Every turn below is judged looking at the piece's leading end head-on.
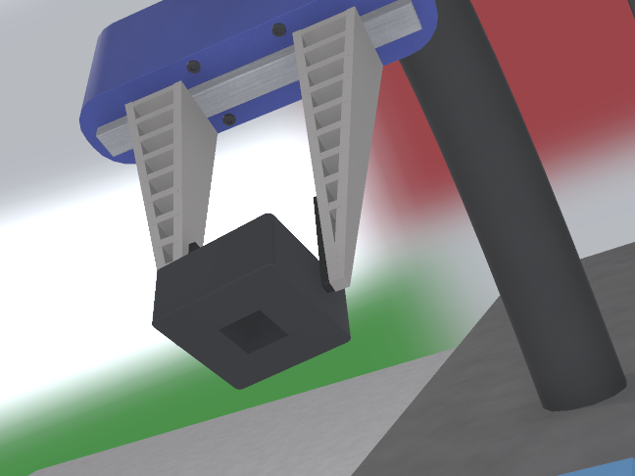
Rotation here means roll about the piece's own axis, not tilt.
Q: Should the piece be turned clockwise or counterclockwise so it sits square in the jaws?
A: Clockwise
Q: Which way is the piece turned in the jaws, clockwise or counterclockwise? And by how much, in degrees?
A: Counterclockwise, 9°
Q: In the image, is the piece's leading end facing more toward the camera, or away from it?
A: Toward
